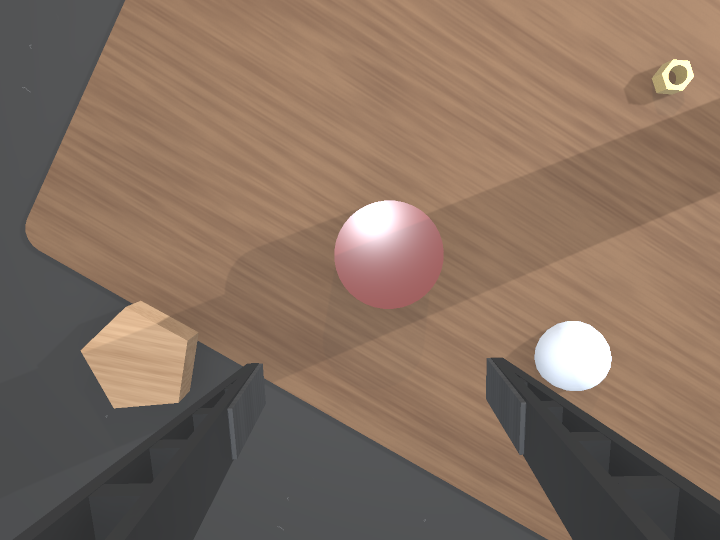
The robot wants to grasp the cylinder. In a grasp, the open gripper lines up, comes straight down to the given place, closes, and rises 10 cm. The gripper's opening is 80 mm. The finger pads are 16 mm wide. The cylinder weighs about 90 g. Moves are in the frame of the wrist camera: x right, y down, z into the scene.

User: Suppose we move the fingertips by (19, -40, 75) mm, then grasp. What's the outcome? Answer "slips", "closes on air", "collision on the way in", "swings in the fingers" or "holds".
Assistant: closes on air
